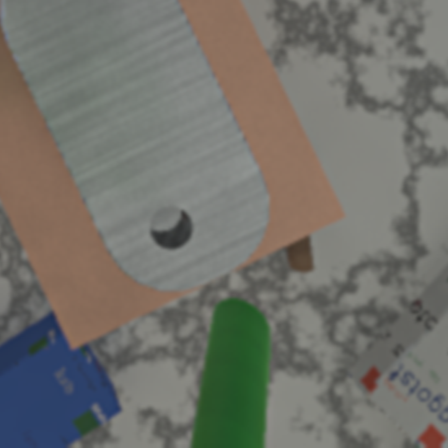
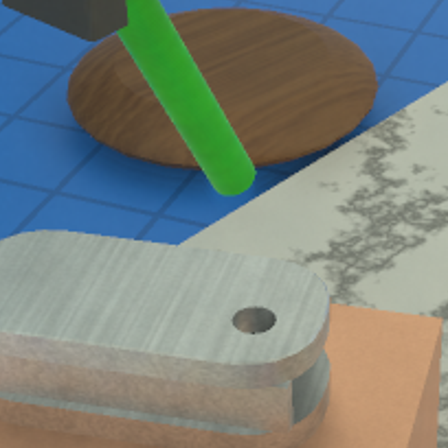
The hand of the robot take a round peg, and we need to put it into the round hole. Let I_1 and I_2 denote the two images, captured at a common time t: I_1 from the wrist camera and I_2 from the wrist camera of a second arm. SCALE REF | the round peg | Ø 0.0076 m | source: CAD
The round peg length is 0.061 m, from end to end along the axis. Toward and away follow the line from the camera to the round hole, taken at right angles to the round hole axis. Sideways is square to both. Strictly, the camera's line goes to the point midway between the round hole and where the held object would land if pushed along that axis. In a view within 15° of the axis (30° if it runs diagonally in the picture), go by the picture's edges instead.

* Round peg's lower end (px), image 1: [241, 325]
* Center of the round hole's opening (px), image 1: [171, 228]
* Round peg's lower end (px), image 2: [233, 176]
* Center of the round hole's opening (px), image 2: [254, 320]
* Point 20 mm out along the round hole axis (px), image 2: [250, 227]
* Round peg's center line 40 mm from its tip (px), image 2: [145, 29]
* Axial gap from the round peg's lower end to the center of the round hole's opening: 29.1 mm
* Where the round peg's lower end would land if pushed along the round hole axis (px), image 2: [240, 313]
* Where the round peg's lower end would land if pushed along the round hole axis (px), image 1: [170, 211]

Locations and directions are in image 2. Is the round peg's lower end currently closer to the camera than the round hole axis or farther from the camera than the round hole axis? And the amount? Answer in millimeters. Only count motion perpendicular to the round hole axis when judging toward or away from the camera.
Farther, 2.0 mm

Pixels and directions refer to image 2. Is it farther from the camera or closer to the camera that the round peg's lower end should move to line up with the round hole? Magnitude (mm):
Closer, 2.0 mm

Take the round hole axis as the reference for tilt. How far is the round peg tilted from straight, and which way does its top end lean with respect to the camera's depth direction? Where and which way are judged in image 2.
22 degrees, top end toward the camera

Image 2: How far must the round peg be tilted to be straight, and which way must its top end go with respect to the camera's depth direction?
22 degrees, top end away from the camera
